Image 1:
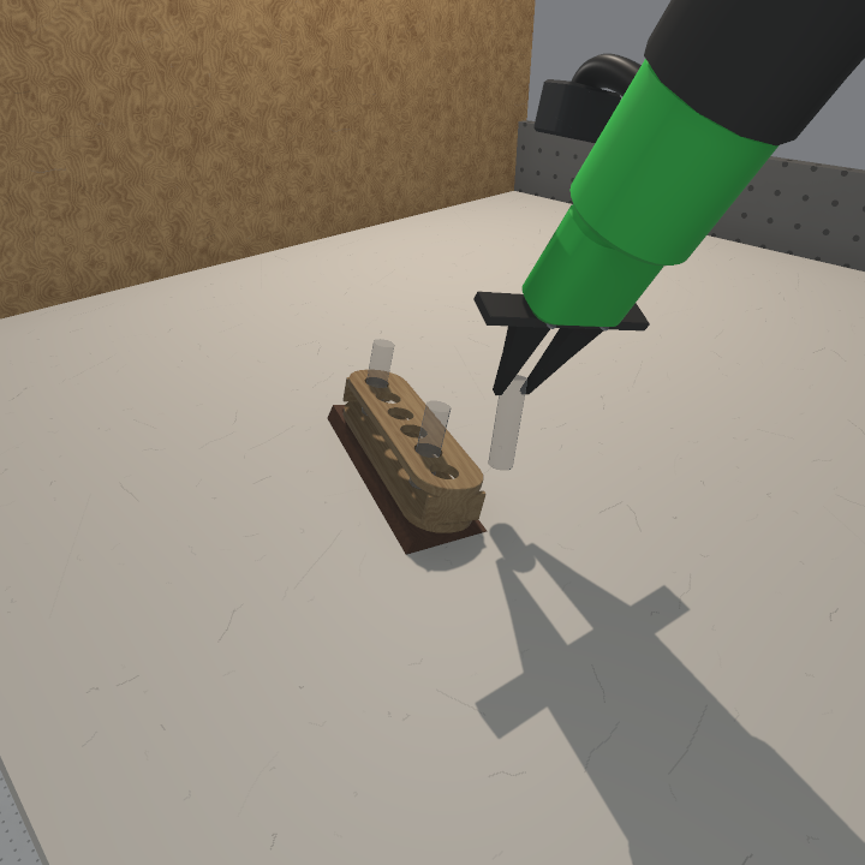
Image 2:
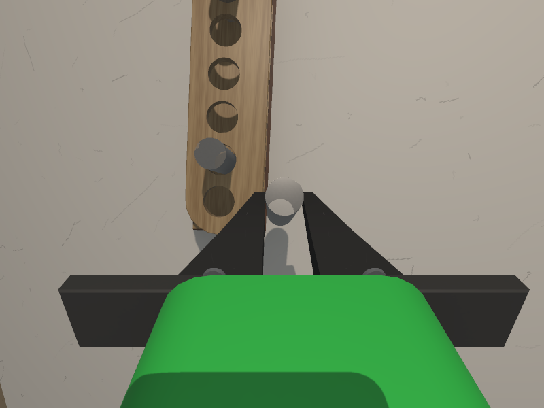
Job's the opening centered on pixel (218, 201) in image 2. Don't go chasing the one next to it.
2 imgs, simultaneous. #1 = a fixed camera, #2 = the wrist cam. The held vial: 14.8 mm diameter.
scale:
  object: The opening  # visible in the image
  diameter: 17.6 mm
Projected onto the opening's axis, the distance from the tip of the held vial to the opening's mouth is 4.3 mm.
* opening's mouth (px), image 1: (444, 471)
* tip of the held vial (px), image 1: (500, 466)
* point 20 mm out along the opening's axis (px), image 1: (451, 441)
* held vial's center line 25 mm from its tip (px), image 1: (506, 426)
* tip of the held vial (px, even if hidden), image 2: (280, 212)
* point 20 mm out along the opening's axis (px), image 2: (212, 203)
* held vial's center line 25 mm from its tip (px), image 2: (281, 206)
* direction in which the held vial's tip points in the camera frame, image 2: [0.00, 0.14, 0.99]
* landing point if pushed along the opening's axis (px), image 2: (280, 211)
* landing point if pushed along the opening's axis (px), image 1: (498, 472)

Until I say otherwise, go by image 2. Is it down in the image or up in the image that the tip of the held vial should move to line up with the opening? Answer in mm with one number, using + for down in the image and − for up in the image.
-5.8

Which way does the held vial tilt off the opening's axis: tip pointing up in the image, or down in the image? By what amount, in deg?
11° down
